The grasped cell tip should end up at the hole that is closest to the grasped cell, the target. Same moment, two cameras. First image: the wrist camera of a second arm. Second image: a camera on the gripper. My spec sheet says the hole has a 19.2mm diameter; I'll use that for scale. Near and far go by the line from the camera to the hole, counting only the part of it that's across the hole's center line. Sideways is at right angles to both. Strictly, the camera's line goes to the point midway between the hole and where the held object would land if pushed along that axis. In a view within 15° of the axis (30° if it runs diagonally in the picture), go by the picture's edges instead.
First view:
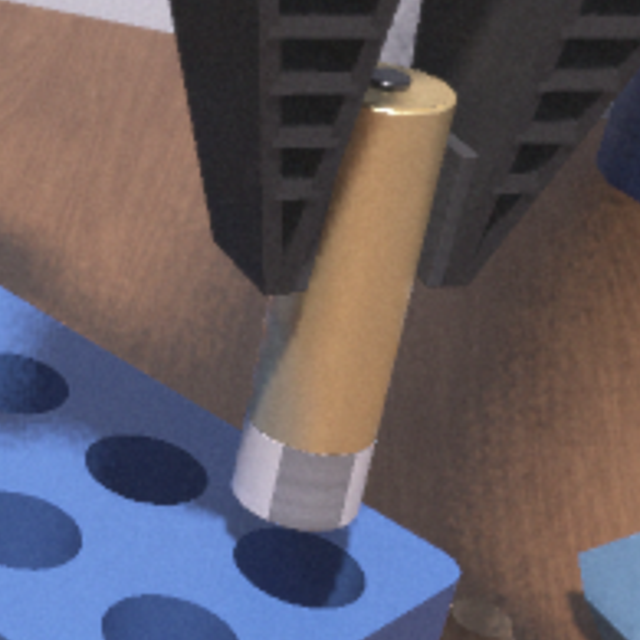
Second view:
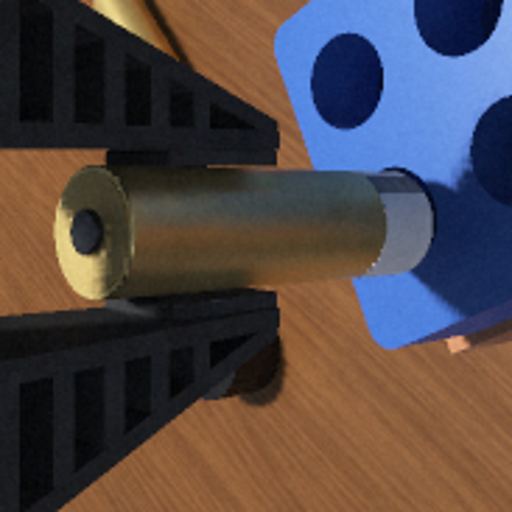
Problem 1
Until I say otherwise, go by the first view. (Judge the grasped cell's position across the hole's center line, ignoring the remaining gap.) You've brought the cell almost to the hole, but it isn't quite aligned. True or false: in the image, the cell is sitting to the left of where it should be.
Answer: True
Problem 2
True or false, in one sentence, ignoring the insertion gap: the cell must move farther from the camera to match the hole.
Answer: False, it must not move farther from the camera.
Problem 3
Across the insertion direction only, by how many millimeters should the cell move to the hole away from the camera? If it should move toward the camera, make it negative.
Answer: -5.0 mm
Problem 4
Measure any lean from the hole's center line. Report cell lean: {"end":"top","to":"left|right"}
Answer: {"end":"top","to":"left"}
